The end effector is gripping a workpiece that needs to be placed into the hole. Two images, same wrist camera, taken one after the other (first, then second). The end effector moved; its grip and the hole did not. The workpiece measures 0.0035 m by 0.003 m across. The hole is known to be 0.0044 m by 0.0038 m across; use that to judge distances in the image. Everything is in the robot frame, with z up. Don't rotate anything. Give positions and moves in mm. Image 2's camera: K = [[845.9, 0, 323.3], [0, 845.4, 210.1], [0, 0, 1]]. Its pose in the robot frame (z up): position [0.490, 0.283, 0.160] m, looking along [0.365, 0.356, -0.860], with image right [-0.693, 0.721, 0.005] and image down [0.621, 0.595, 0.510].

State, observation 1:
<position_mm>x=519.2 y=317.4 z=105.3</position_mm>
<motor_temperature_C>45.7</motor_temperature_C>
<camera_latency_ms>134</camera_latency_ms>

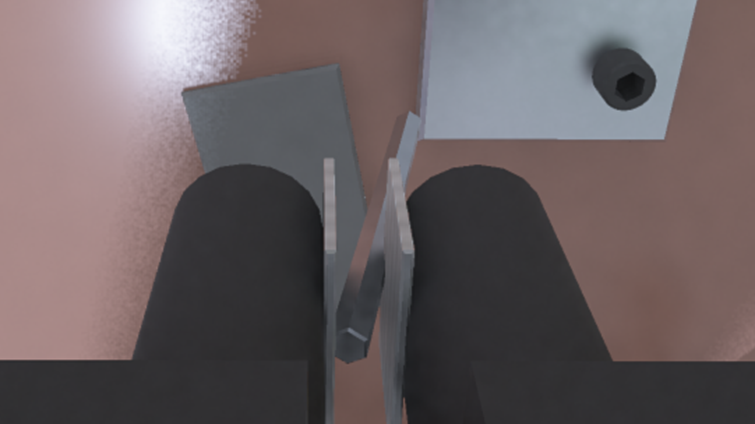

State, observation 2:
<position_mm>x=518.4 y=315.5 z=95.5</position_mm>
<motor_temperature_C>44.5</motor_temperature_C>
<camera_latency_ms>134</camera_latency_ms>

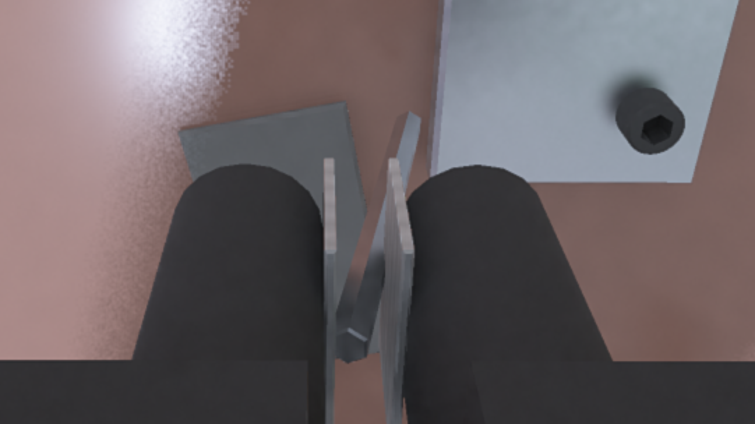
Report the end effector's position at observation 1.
x=519.2 y=317.4 z=105.3
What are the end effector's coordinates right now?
x=518.4 y=315.5 z=95.5
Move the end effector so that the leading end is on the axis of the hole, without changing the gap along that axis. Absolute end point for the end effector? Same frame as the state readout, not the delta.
x=497.0 y=339.6 z=95.5
